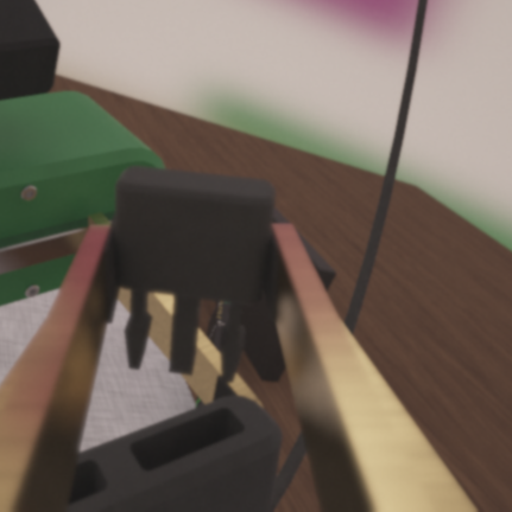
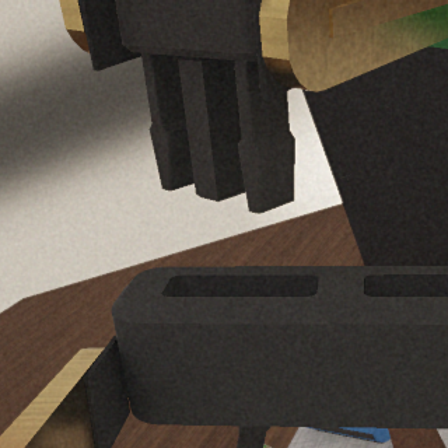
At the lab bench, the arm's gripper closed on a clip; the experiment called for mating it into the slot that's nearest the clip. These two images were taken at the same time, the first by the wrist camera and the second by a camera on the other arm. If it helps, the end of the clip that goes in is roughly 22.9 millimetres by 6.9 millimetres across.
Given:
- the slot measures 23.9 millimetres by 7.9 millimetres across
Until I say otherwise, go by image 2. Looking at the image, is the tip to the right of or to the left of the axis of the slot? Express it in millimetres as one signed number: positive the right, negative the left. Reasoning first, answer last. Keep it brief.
Tip at [225, 194], slot at [241, 285]
Gap along the axis ≈ 15.9 mm
Pushed straight in, it lands at [236, 296]
Its miss has a component of 6.4 px to the left
Scale that way ≈ 6.56 px/mm
Offset = 6.4 / 6.56 = 1.0 mm
So: -1.0
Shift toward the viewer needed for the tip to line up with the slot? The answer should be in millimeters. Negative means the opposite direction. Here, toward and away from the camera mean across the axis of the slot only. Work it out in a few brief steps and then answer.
Image 2: tip at [225, 194], slot at [241, 285]
Image 1: tip at [182, 364], slot at [188, 437]
Let g be the gap along the axis, d the offset away from image 2's camera, and s the offset to the right in image 2
s ≈ -1.0 mm
In image 2 it looks 12.8 mm out along the axis: 0.91 g + 0.41 d = 12.8
In image 1 it looks 13.5 mm out along the axis: 0.7 g - 0.51 d - 0.5 s = 13.5
Solving: g = 15.8 mm, d = -3.8 mm
So: -3.8
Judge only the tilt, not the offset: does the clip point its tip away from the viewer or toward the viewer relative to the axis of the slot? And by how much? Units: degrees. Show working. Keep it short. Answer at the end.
If it were straight, the clip would be seen about 72° from end-on
It's seen about 73° from end-on
Its rear end leans 73 - 72 = 1° away from the viewer, so its tip points toward the viewer
So: 1° toward
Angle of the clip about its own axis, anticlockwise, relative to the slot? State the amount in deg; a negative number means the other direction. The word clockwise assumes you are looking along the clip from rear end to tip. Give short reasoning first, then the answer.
Across its tip, its midline runs from [207, 200] to [243, 188]
Matched to the slot, that would run from [221, 202] to [230, 187]
So it's rolled about 37° clockwise
So: -37
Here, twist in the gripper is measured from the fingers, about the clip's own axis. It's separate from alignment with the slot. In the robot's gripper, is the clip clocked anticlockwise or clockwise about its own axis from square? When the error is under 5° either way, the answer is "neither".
clockwise
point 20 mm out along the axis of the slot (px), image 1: [193, 359]
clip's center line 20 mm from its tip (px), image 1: [189, 278]
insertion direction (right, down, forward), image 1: [-0.04, 0.90, 0.44]
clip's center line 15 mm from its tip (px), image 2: [213, 81]
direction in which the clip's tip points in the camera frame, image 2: [0.05, 0.87, 0.49]
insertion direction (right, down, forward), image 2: [0.03, 0.86, 0.50]
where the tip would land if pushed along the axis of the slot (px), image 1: [179, 424]
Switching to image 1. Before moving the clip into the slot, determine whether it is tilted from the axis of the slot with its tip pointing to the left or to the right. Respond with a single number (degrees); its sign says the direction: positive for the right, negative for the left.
-1
